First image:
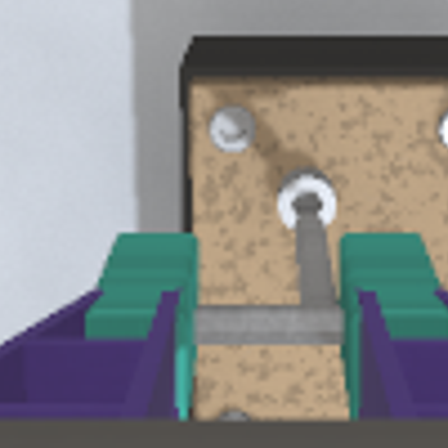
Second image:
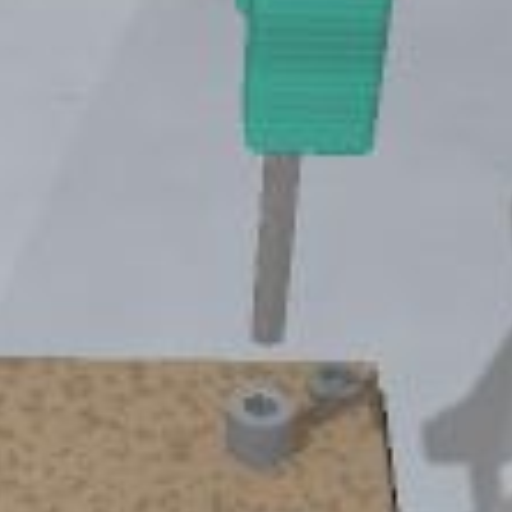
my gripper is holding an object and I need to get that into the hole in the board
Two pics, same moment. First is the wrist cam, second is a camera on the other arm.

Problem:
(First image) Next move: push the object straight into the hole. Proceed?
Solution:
Yes. It's lined up and straight, so guide it straight in.
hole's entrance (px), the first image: [307, 205]
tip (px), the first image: [309, 224]
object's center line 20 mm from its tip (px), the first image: [315, 277]
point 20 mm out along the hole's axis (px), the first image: [312, 253]
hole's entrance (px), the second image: [261, 404]
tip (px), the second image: [267, 337]
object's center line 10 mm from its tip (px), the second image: [274, 250]
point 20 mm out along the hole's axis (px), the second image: [275, 237]
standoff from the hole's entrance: 8.5 mm
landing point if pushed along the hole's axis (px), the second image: [261, 404]
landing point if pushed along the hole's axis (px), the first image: [307, 205]
